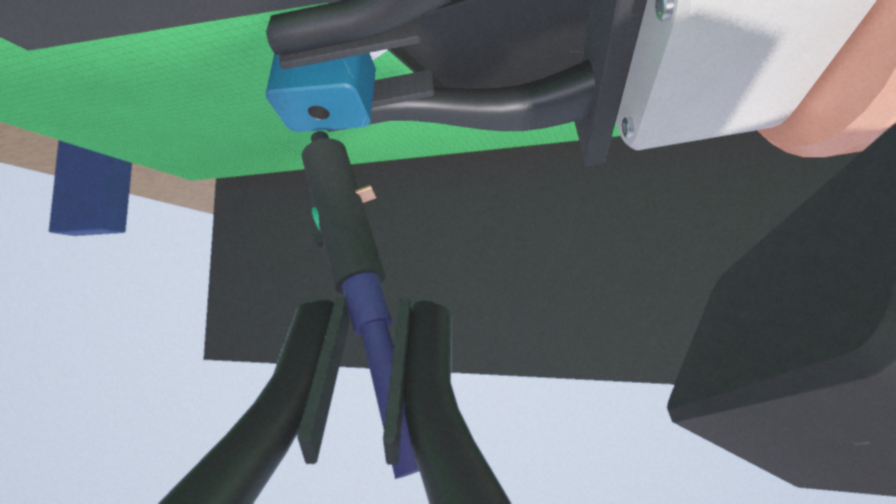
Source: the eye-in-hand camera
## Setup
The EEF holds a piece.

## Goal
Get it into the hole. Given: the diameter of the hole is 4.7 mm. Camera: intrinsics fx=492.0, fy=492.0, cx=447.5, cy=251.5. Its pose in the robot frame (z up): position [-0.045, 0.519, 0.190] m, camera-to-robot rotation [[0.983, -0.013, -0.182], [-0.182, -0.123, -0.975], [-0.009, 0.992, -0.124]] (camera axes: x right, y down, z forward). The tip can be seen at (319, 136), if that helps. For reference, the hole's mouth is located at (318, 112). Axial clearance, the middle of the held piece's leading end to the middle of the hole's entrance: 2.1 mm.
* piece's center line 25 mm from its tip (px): (344, 224)
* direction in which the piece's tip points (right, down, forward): [-0.32, -0.84, 0.43]
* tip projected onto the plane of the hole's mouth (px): (320, 129)

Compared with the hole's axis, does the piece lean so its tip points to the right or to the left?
left

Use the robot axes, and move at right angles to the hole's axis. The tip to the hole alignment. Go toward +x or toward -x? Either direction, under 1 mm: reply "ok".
+x

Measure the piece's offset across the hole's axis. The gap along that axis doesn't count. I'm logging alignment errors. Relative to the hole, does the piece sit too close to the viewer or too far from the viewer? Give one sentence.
It sits too far from the viewer.

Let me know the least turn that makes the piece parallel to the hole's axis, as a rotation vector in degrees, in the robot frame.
[0, -20, 6]

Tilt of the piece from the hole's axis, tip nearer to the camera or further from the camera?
further

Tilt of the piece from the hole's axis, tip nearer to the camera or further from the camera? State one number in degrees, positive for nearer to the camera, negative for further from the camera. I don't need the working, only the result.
-10

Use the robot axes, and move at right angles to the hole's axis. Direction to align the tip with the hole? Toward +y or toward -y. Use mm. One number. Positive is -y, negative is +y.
-5.6

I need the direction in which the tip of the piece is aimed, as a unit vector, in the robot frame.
[-0.38, -0.26, -0.89]

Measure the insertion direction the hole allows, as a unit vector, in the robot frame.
[-0.03, -0.28, -0.96]
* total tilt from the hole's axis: 21°
